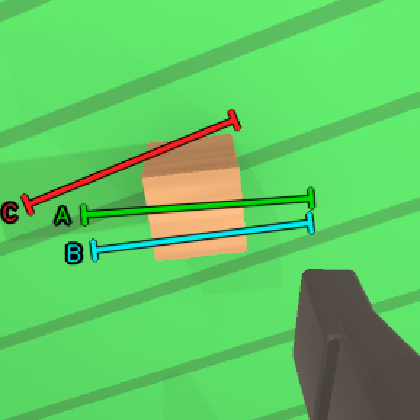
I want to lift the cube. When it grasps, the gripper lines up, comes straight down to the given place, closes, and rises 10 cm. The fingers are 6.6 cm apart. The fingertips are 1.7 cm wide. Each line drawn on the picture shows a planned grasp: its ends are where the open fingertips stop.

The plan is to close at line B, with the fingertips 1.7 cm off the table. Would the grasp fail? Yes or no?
No
